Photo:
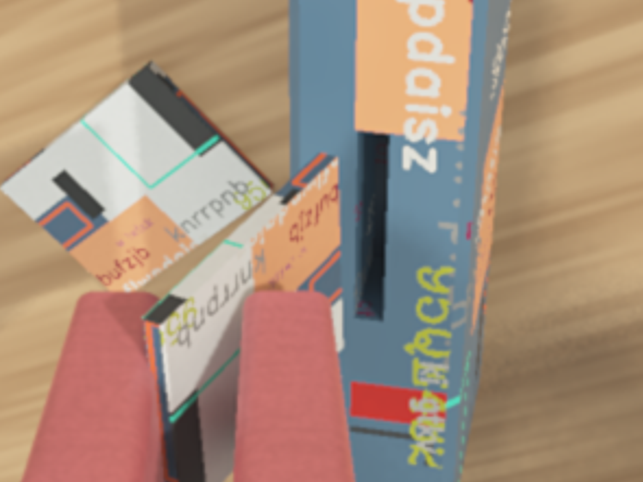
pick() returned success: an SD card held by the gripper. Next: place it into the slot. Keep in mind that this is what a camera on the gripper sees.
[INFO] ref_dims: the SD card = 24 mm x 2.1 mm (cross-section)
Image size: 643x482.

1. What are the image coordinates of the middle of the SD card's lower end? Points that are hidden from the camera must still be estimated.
x=332, y=252

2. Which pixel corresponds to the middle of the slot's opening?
x=371, y=230

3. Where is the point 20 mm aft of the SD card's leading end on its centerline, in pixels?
x=232, y=355

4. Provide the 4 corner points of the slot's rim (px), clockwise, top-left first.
x=357, y=130, x=389, y=134, x=383, y=321, x=354, y=318

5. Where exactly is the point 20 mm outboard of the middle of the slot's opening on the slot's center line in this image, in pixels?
x=337, y=337

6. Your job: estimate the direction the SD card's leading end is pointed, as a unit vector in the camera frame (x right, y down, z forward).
[0.48, -0.53, 0.70]

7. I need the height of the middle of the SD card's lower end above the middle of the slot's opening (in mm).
11.6 mm

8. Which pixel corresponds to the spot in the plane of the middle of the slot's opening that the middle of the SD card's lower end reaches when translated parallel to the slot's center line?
x=352, y=193

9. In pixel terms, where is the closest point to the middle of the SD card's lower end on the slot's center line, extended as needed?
x=352, y=290

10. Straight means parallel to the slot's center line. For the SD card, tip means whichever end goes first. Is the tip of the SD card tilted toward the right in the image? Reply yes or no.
yes

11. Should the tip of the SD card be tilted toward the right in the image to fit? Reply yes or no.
no

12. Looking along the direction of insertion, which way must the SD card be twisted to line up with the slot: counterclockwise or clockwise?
clockwise

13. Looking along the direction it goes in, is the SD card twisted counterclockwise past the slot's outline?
Yes.

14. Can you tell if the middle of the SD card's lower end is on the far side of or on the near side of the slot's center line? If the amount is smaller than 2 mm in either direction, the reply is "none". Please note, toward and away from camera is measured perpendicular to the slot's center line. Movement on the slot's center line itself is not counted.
near side

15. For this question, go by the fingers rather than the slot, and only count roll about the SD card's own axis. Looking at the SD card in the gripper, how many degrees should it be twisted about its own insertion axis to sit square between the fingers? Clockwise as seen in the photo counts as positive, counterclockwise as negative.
2°

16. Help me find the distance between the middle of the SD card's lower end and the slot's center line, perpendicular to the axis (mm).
5.1 mm
